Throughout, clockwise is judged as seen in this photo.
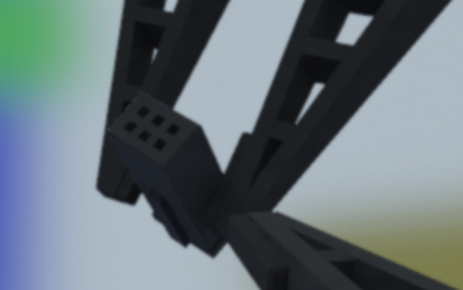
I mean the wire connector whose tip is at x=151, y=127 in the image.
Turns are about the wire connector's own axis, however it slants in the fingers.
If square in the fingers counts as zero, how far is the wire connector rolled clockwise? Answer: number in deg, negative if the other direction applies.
14
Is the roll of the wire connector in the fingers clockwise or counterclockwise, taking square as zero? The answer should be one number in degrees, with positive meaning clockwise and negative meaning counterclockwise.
14
